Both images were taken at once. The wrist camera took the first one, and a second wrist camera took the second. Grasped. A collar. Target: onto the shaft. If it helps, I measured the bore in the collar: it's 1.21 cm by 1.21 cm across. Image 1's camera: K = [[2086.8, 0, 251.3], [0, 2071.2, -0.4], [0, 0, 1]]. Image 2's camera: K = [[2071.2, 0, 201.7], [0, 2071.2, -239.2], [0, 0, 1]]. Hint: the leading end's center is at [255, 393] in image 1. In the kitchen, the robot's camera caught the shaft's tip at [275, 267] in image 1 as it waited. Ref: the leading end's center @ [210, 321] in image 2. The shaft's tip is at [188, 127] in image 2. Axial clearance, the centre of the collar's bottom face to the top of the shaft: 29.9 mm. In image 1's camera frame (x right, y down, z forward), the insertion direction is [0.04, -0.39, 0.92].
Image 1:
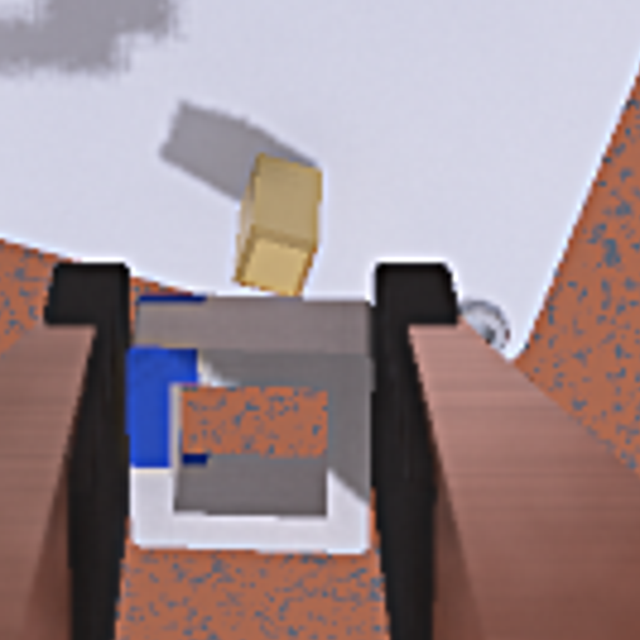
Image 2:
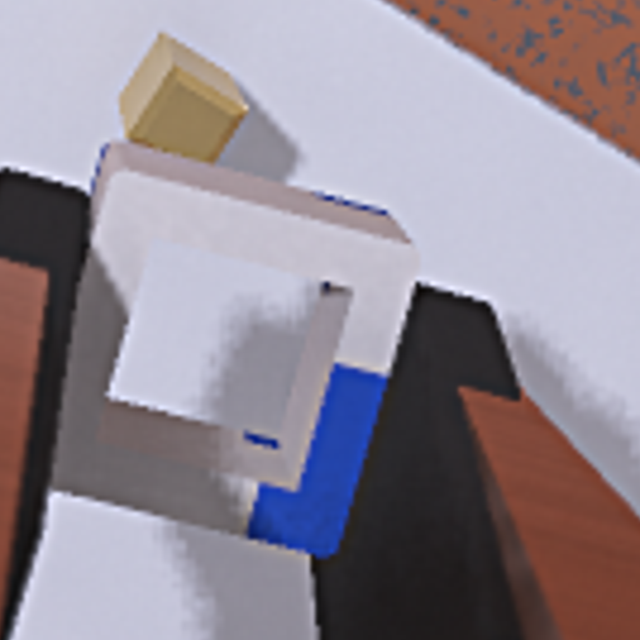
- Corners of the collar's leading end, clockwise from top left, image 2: [105, 135], [397, 212], [313, 504], [20, 431]
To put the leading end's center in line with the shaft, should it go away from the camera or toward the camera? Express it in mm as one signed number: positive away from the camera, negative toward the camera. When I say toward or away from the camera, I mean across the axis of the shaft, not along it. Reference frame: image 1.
5.5
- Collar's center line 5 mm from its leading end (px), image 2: [219, 347]
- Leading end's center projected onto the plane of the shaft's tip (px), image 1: [268, 216]
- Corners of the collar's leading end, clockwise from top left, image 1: [137, 290], [373, 297], [368, 491], [142, 484]
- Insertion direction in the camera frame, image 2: [-0.08, -0.04, 1.00]
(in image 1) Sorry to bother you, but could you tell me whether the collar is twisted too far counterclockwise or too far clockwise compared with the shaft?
Counterclockwise
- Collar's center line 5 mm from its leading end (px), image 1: [251, 428]
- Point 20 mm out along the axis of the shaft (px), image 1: [267, 383]
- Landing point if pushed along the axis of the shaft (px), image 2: [176, 200]
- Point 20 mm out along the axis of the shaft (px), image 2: [211, 191]
